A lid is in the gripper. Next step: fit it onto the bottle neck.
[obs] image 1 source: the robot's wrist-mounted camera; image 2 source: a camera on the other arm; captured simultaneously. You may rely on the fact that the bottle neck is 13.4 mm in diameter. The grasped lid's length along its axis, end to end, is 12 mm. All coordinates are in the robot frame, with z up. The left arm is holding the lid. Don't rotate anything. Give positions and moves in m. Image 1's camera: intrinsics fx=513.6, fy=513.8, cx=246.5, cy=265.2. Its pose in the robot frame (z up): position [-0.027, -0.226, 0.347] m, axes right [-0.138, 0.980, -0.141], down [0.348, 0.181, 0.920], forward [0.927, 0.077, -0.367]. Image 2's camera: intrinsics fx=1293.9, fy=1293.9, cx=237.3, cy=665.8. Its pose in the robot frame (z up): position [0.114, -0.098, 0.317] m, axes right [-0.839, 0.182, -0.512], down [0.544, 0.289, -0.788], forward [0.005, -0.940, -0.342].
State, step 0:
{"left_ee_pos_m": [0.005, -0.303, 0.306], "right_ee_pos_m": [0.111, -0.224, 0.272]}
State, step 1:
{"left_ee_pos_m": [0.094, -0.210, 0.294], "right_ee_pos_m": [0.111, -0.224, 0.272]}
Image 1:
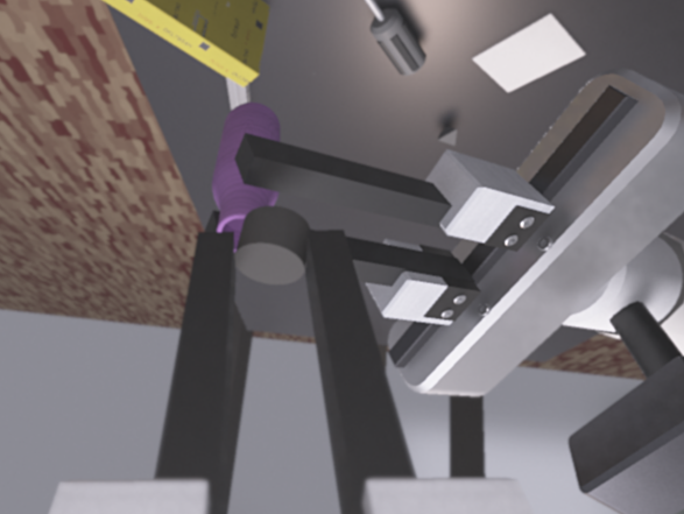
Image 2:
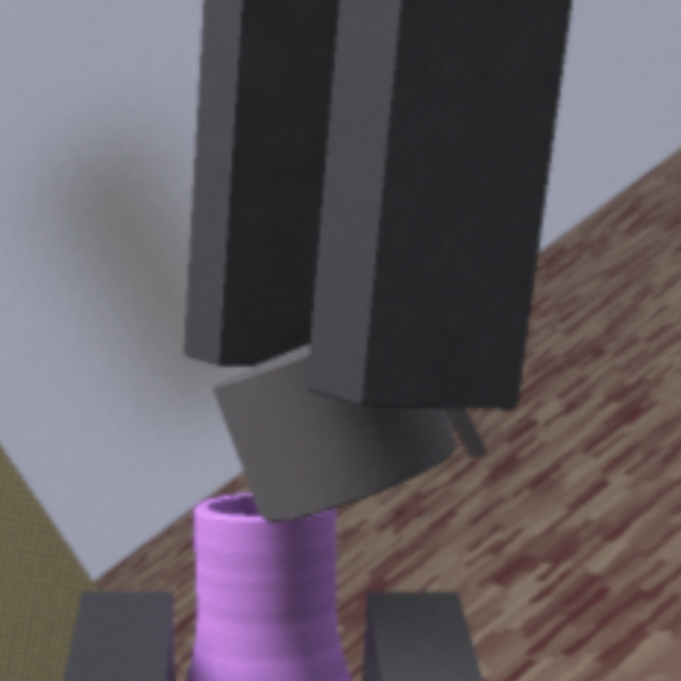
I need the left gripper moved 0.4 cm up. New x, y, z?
[0.094, -0.210, 0.298]
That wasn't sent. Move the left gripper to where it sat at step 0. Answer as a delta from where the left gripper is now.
[-0.089, -0.093, 0.012]
